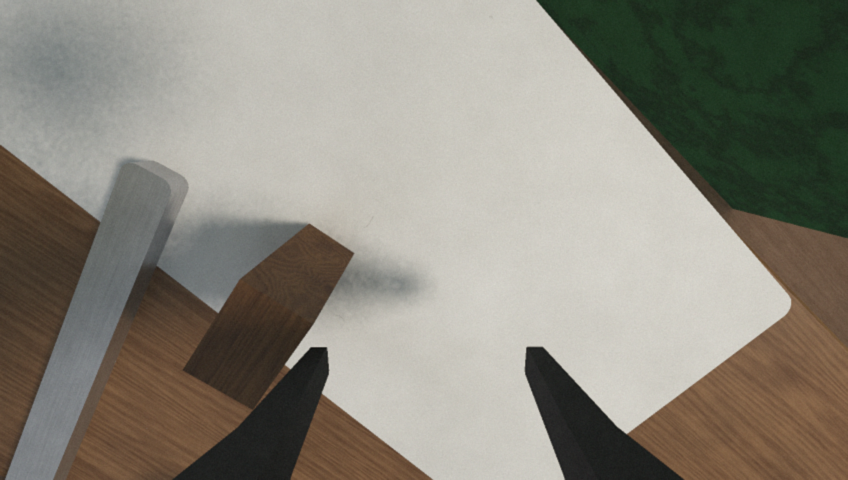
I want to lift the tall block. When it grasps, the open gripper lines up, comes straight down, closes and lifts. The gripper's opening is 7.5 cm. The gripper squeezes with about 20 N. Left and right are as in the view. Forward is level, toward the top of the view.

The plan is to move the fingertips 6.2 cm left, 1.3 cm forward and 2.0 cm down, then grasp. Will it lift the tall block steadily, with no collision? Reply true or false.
true

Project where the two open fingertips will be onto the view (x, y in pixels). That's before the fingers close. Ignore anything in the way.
[190, 305] and [368, 305]

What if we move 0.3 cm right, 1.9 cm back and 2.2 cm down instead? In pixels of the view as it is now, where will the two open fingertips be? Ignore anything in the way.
[350, 369] and [517, 368]

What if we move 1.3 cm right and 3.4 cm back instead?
[365, 433] and [550, 433]

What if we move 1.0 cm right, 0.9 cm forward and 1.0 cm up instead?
[348, 353] and [562, 353]
